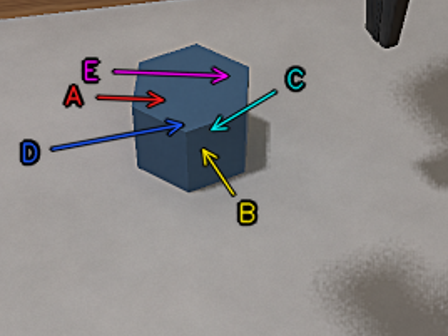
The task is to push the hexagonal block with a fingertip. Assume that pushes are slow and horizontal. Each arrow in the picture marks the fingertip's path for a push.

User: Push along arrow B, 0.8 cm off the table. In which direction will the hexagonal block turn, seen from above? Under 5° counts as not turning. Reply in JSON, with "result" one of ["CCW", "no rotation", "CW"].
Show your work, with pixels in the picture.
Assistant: The push goes from (233, 194) to (203, 150).
In the picture, it goes mostly up.
The center of mass is at (192, 117). Projected to the push's height, it's at (193, 136).
The push's line passes through the center of mass.
Pushing up, through the center of mass, slides it with almost no turn.
Answer: {"result": "no rotation"}
